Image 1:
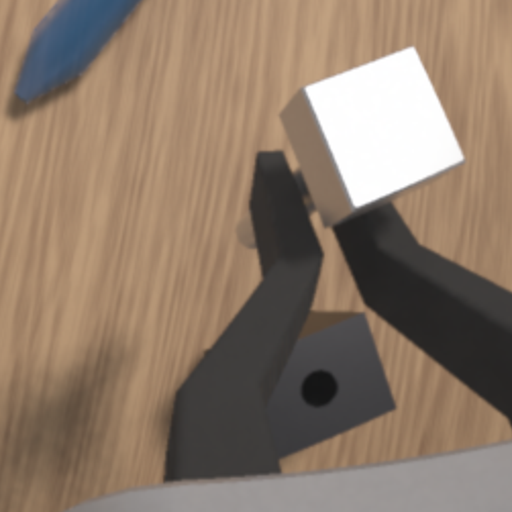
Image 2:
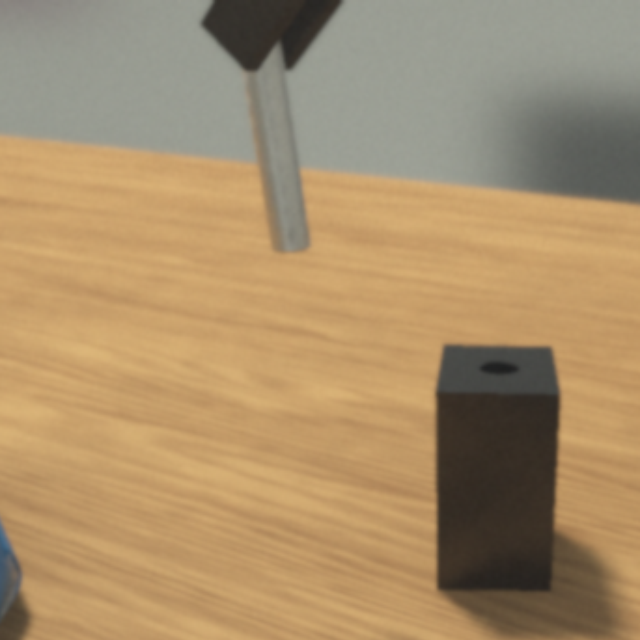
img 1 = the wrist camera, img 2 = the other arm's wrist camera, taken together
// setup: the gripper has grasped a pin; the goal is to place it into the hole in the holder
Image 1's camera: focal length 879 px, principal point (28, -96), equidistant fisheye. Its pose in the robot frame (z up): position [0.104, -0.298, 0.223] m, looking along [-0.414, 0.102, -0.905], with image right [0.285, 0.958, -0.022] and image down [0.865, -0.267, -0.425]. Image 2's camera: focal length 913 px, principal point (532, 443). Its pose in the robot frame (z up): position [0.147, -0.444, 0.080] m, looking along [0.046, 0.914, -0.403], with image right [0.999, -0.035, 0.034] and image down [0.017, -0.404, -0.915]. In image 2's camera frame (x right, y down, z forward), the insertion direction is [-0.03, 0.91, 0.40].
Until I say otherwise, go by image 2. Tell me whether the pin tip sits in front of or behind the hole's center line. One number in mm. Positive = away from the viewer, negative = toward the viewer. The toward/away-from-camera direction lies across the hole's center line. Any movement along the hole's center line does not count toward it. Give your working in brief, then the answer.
Image 2: tip at (292, 250), hole at (499, 367)
Image 1: tip at (254, 231), hole at (319, 388)
Let g be the gap along the axis, d the offset away from image 2's camera, and s the offset to the right in image 2
s ≈ -44.0 mm
In image 2 it looks 23.2 mm out along the axis: 0.95 g + 0.32 d + 0.04 s = 23.2
In image 1 it looks -27.0 mm across the axis (down is positive): -0.72 d + 0.7 s = -27.0
Solving: g = 28.1 mm, d = -5.3 mm
Final answer: -5.3
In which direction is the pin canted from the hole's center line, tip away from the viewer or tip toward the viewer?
Toward
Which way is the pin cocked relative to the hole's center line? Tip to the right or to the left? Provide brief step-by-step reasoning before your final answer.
Tip at (292, 250)
30 mm back along its center line: (267, 95)
If it were straight, that would be at (280, 95)
The difference has a component of 14.1 px to the left
At about 5.32 px/mm, that's 14.1 / 5.32 = 2.7 mm
Its rear end leans asin(2.7 / 30) = 5° that way, so its tip points to the right
Final answer: Right
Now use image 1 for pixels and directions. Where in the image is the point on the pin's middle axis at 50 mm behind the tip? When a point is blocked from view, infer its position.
(322, 177)
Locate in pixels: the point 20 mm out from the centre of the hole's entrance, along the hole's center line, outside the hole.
(346, 396)
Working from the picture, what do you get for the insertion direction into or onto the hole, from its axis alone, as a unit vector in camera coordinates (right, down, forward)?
[0.02, 0.43, 0.90]
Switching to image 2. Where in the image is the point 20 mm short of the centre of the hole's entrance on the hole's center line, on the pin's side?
(500, 282)
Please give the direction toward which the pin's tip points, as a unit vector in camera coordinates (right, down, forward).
[0.06, 0.92, 0.38]
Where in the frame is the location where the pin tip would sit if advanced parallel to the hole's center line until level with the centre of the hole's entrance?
(301, 377)
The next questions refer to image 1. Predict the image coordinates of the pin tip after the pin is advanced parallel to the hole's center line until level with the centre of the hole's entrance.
(228, 239)
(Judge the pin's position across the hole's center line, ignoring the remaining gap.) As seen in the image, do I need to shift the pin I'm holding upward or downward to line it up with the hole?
downward
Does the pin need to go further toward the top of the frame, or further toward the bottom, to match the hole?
Further toward the bottom
